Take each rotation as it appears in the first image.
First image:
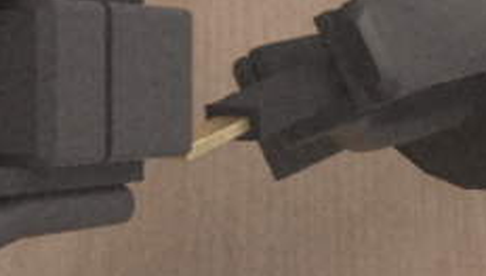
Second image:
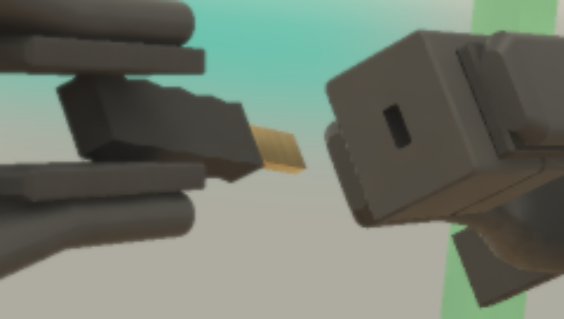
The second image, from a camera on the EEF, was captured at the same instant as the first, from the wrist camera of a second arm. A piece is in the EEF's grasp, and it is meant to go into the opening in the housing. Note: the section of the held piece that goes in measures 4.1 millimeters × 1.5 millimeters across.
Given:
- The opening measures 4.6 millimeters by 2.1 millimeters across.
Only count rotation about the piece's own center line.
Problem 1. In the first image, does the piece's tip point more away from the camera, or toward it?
toward
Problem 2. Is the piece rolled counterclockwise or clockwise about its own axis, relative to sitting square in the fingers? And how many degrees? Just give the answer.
clockwise, 25 degrees
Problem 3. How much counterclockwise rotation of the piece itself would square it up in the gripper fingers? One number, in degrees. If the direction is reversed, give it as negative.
25
